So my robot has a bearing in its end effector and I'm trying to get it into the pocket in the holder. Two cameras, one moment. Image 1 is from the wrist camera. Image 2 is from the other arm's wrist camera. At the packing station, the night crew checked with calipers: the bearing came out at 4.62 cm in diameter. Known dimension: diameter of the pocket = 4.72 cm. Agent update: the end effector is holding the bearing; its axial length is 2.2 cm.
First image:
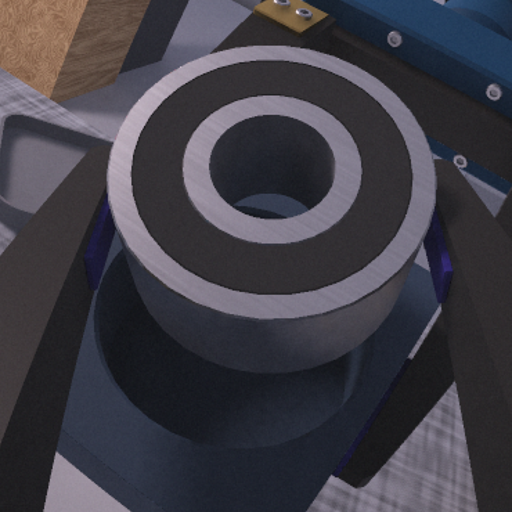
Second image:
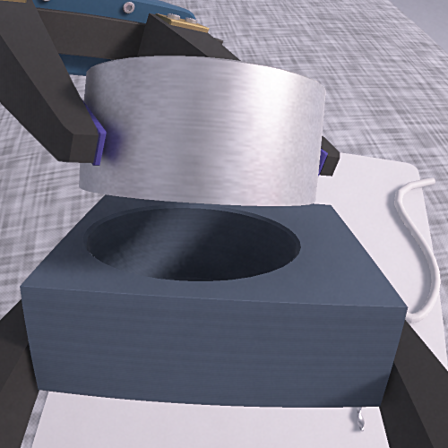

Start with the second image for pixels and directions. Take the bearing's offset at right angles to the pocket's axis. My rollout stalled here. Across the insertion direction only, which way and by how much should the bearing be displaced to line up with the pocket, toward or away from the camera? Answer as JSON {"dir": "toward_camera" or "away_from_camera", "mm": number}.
{"dir": "away_from_camera", "mm": 9.1}
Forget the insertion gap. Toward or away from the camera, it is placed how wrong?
Too much toward the camera
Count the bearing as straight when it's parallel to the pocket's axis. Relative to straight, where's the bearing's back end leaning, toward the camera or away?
It's leaning away from the camera.
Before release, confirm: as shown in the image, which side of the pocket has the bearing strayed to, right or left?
Right
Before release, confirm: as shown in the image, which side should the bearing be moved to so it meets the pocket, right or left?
Left
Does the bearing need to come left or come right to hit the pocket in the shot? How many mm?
Left, 0.7 mm
